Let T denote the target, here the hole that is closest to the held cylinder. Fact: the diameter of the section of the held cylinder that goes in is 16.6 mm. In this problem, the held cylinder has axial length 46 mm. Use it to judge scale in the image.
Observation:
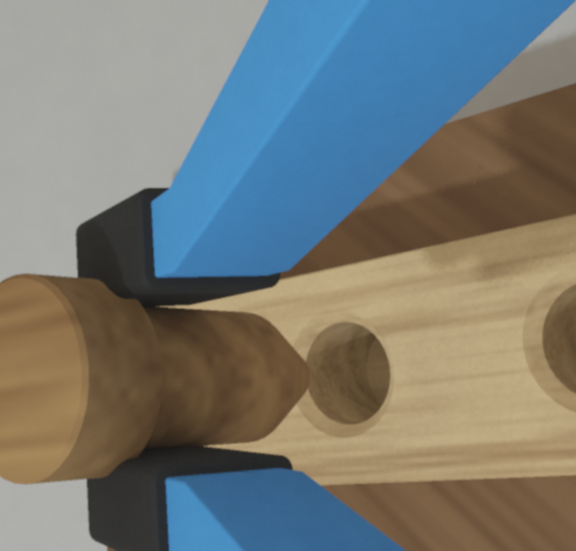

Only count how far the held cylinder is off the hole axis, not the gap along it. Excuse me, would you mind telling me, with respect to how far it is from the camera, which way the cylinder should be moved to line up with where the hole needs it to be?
Farther from the camera
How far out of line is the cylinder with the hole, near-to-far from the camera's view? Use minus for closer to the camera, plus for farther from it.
-13.7 mm
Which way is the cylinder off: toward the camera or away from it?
Toward the camera, 13.7 mm.
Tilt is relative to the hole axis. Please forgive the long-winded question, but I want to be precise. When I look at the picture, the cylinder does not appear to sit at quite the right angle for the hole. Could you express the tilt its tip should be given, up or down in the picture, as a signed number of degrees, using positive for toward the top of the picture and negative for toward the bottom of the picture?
+2°
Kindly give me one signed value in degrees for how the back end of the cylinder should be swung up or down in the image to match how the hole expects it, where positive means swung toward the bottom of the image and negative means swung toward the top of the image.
+2°
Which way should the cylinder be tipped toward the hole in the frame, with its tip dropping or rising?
rising
